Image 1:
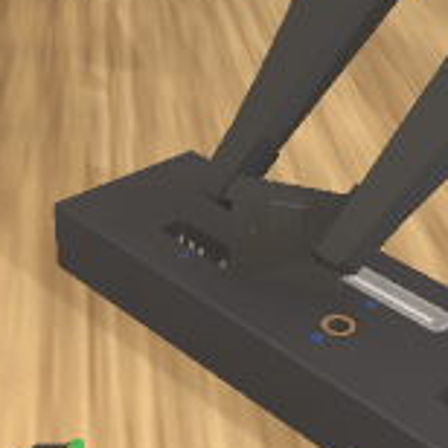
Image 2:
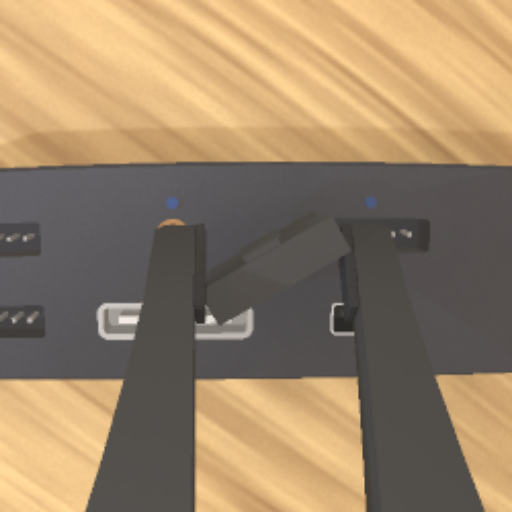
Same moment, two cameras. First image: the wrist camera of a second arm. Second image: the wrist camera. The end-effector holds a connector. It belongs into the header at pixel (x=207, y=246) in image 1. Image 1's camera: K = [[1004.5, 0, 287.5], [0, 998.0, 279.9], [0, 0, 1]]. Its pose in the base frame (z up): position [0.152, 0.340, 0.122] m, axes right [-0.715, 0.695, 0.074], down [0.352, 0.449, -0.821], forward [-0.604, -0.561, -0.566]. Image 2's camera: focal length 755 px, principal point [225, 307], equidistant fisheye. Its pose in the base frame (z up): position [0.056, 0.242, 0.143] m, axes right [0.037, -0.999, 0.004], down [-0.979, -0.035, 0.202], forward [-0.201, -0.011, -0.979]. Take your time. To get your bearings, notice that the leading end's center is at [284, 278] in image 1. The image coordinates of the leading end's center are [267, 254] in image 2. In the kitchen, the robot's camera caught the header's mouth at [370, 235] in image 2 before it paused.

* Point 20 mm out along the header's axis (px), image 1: [210, 154]
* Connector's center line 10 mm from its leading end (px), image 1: [288, 233]
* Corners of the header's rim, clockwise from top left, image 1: [159, 229], [181, 219], [257, 264], [234, 275]
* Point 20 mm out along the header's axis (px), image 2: [396, 250]
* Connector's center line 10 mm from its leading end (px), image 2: [271, 262]
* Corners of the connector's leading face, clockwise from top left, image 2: [206, 271], [313, 210], [328, 238], [222, 298]
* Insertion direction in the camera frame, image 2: [0.00, -0.20, 0.98]
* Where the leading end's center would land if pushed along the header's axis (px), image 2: [267, 254]
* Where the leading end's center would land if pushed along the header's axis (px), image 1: [284, 279]
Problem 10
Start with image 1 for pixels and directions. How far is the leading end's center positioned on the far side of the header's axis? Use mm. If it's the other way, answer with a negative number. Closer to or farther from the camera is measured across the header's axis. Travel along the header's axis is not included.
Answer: -9.8
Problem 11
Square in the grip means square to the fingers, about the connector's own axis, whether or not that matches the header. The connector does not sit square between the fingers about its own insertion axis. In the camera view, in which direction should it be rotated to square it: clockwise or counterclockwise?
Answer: Clockwise
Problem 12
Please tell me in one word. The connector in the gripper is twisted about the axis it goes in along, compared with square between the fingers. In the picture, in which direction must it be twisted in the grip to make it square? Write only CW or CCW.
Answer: CW
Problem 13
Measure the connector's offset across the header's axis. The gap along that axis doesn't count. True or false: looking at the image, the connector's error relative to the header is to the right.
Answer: True
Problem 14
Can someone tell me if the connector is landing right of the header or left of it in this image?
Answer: It's landing right of it.
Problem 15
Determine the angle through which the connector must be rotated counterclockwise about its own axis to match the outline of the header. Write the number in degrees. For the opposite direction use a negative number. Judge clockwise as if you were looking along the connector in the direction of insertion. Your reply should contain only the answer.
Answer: -29.6
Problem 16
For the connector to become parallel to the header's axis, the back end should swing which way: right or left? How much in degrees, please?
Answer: 0.0°
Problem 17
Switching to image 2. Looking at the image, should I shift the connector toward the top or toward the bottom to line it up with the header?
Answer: Shift it toward the top of the image.
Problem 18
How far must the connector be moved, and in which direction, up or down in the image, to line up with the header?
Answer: 3.4 mm up
